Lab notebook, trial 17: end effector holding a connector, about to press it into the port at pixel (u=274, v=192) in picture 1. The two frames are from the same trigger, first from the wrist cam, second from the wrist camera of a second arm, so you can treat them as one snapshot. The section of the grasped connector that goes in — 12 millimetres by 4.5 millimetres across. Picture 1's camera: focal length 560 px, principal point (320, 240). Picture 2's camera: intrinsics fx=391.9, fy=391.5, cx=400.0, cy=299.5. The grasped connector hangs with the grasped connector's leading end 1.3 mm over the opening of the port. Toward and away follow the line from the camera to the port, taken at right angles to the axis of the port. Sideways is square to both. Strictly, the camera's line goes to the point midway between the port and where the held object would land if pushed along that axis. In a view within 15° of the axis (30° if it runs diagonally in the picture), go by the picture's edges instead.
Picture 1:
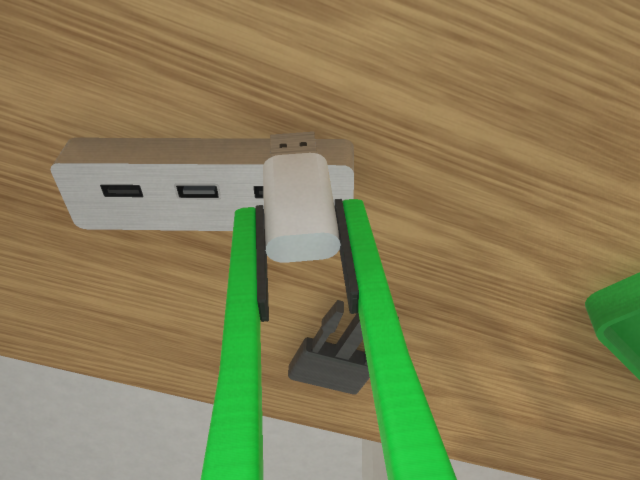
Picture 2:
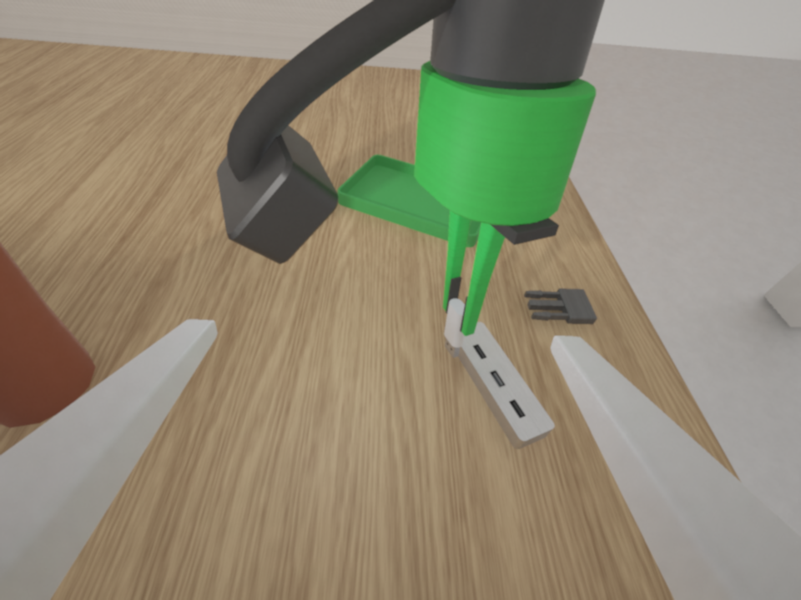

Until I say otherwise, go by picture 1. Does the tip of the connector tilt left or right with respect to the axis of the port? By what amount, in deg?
Left, 8 deg

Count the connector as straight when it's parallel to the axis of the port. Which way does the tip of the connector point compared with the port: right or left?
Left

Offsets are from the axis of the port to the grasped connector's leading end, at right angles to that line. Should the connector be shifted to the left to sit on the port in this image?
Yes

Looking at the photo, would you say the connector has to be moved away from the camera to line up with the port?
Yes

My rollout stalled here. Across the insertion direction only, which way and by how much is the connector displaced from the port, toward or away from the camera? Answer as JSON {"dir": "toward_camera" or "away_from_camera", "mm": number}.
{"dir": "toward_camera", "mm": 20.6}
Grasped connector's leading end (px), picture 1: (292, 139)
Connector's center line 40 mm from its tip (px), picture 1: (302, 243)
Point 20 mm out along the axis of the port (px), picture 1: (266, 238)
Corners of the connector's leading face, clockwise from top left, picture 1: (269, 134), (314, 130), (314, 144), (271, 147)
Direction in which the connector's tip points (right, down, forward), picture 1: [-0.09, -0.70, 0.70]
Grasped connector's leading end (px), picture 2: (451, 351)
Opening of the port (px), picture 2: (479, 351)
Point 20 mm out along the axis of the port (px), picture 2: (486, 334)
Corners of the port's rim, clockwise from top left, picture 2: (472, 345), (478, 343), (487, 357), (481, 359)
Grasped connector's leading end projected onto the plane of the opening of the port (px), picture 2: (450, 352)
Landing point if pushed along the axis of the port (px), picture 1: (292, 136)

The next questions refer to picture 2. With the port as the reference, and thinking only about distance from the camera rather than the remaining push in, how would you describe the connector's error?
Closer to the camera than the target
